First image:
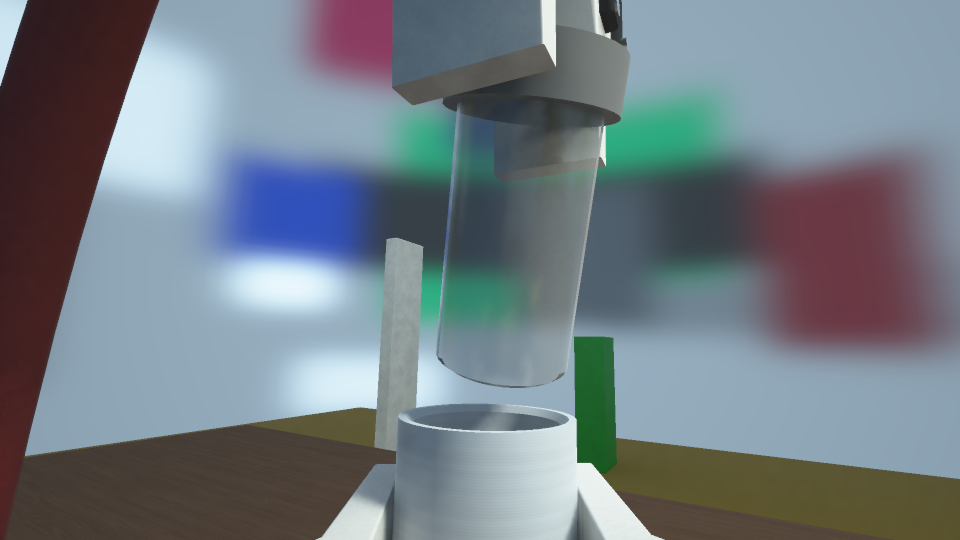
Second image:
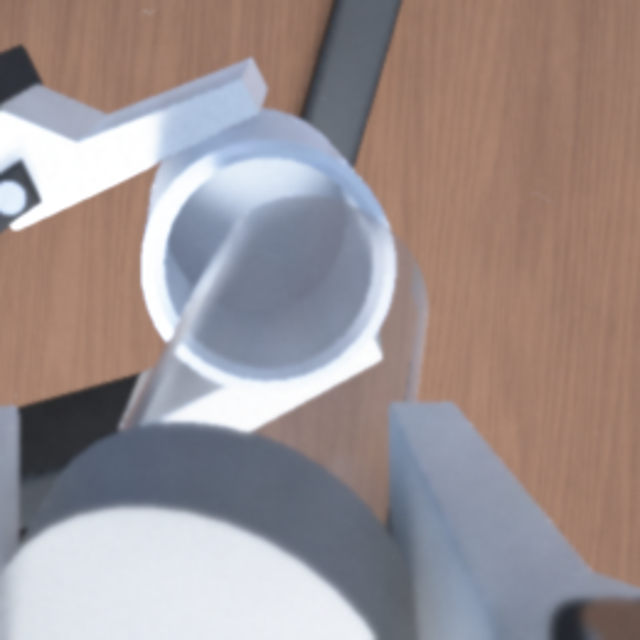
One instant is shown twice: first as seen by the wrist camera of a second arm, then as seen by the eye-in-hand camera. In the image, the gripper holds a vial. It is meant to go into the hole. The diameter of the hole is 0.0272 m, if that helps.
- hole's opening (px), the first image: (487, 415)
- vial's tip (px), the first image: (500, 360)
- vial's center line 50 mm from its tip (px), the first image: (532, 94)
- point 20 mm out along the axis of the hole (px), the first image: (488, 307)
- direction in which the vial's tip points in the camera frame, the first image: [-0.10, 0.97, 0.20]
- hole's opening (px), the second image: (269, 266)
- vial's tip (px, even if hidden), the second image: (317, 293)
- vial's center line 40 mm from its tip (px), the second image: (239, 533)
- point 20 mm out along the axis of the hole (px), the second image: (283, 316)
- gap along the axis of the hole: 9.8 mm
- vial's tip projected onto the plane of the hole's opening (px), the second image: (307, 270)
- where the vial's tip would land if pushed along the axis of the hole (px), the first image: (500, 412)
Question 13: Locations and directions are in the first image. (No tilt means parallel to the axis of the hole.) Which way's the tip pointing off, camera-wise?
Away from the camera.
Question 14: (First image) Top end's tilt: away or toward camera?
toward
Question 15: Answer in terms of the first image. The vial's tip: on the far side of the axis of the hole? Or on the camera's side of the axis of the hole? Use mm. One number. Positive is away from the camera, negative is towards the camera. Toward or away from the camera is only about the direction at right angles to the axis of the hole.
+4.3
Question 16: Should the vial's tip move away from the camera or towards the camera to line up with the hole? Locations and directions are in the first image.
towards
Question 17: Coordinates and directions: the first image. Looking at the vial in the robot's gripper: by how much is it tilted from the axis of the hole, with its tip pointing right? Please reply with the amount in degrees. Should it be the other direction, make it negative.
-5
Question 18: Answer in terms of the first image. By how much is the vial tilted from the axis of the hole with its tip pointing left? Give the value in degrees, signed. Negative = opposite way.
+5
